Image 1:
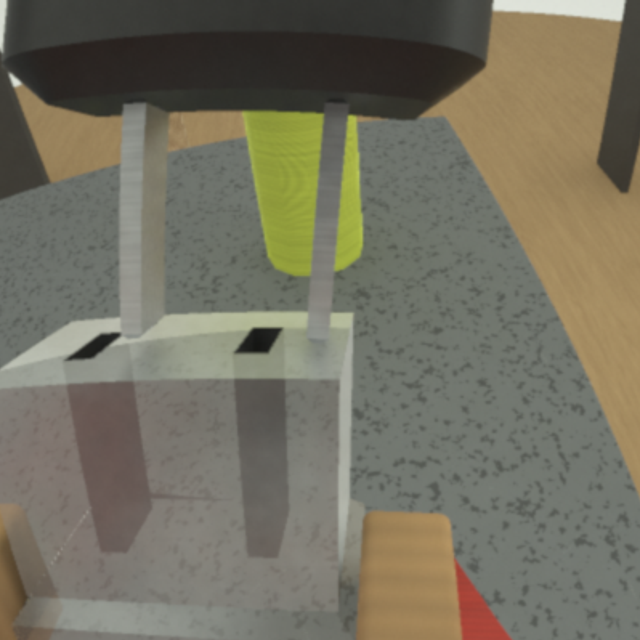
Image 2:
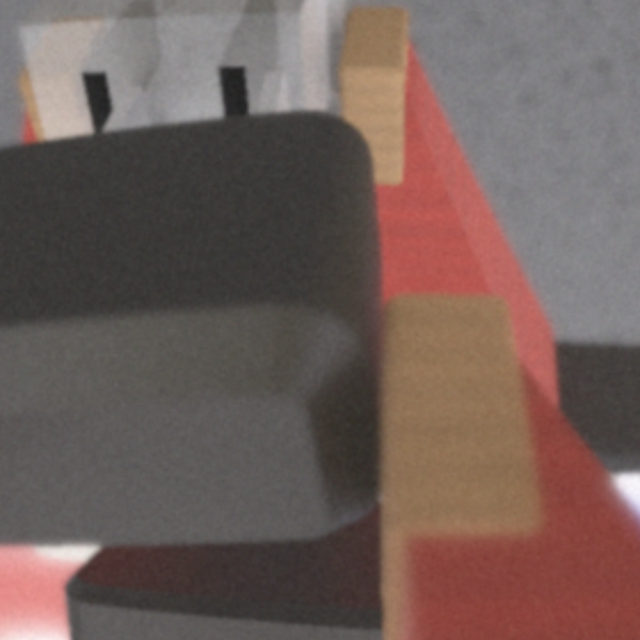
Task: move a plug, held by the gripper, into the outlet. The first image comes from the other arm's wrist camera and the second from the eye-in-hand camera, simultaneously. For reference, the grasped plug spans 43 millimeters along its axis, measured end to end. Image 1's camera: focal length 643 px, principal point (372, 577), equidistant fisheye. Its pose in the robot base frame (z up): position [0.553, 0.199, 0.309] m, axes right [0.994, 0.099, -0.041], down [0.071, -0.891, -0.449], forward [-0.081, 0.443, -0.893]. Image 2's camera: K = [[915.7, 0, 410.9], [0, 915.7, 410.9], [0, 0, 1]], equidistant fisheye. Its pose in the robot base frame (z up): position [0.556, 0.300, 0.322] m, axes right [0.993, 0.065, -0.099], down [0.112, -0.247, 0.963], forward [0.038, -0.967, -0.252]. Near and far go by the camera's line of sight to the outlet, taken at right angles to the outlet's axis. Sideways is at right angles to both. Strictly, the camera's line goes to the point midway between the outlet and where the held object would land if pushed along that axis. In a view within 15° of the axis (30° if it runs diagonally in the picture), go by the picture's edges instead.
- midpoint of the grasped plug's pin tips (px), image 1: (229, 330)
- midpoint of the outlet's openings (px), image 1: (175, 341)
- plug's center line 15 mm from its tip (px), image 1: (239, 122)
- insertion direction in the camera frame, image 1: [-0.03, 0.80, 0.60]
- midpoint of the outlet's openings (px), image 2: (166, 103)
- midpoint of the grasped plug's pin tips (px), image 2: (210, 108)
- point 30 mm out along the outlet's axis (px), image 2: (61, 335)
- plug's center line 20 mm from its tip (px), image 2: (167, 235)
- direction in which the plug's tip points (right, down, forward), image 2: [-0.03, -0.71, 0.70]
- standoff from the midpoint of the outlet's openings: 0.7 mm
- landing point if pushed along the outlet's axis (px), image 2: (211, 104)
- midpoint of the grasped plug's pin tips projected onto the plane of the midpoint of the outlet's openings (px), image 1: (229, 340)

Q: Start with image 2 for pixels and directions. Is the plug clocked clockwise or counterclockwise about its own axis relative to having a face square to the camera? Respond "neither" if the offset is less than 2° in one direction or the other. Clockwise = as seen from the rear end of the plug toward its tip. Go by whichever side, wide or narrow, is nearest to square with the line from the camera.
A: counterclockwise

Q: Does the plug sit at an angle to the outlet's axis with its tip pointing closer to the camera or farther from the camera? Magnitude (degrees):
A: 4° farther

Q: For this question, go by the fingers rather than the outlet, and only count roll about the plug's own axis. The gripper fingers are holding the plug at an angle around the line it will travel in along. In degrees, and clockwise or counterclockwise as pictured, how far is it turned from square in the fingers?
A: 5 degrees, counterclockwise

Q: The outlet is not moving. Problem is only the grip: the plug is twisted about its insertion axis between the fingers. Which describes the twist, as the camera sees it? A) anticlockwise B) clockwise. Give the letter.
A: A

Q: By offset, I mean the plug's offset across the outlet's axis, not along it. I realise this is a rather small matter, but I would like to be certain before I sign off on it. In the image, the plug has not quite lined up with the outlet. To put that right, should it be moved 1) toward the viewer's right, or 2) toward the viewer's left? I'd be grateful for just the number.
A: 2

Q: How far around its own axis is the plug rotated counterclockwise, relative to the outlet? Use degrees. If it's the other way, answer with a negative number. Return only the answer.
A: 4

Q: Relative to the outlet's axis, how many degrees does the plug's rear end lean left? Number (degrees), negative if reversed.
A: -1
